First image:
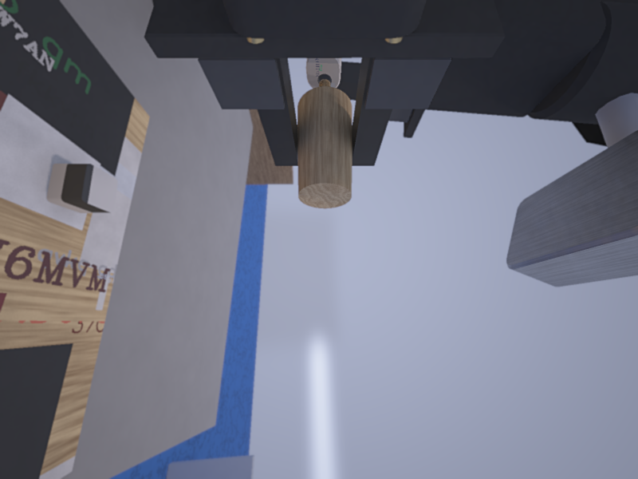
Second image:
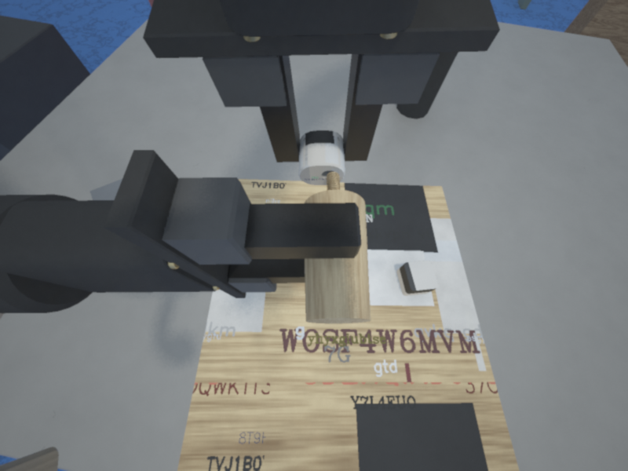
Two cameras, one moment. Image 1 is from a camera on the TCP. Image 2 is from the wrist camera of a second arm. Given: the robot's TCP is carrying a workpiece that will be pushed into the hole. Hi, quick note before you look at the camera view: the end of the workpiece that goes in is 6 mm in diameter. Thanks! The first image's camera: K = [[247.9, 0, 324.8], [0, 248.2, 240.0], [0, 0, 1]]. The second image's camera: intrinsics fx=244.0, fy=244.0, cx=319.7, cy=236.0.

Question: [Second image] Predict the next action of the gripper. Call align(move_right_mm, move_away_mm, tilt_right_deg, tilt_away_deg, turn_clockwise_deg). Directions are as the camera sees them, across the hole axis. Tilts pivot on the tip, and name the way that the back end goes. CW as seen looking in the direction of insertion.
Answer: align(-1.8, 0.0, 0, 4, 0)

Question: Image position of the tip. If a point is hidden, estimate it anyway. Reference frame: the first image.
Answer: (324, 84)

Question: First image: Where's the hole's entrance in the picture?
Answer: (324, 80)

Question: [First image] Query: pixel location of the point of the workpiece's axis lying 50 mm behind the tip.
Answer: (324, 170)

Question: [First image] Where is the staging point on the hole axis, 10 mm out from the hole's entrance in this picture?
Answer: (323, 96)

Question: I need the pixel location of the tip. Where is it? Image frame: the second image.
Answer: (333, 175)

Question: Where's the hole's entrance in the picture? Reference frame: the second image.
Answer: (329, 175)

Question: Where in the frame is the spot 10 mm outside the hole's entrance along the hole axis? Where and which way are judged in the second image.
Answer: (329, 194)

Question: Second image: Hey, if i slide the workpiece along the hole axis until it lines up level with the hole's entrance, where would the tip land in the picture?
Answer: (333, 175)

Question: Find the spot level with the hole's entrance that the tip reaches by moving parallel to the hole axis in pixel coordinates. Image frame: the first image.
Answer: (324, 83)
